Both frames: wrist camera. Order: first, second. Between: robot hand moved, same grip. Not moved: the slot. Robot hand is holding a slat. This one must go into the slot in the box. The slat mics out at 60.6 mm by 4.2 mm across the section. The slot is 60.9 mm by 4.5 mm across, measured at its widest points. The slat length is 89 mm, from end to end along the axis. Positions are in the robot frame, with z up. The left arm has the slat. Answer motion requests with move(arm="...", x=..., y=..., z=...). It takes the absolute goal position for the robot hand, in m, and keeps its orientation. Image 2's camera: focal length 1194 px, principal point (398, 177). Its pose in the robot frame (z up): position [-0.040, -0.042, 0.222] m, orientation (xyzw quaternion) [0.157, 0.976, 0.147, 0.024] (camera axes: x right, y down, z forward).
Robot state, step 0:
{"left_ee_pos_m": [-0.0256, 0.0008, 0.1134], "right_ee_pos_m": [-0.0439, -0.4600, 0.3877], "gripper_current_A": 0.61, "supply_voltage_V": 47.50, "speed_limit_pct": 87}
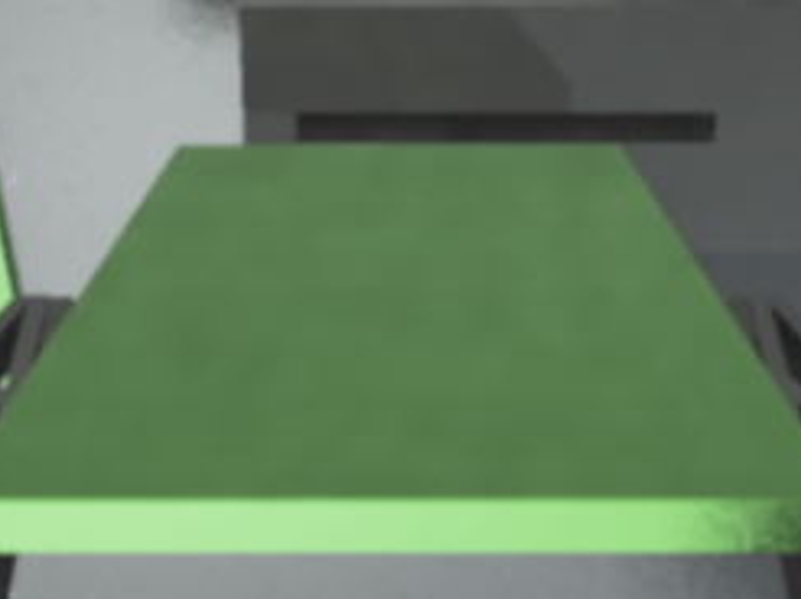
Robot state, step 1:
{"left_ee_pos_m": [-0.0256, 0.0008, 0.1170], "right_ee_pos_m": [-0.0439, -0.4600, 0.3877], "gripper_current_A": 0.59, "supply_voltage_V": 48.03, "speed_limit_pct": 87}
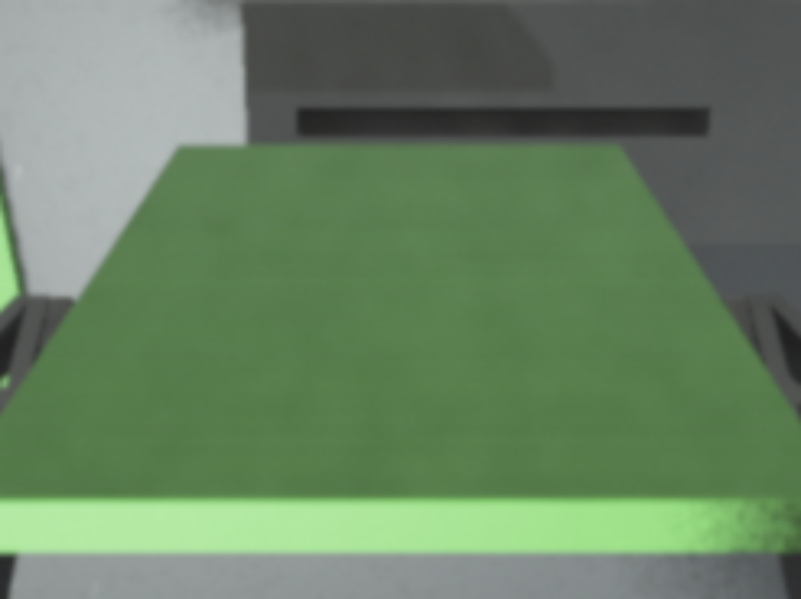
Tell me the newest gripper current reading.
0.59 A
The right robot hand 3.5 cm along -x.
move(arm="right", x=-0.0789, y=-0.4600, z=0.3877)
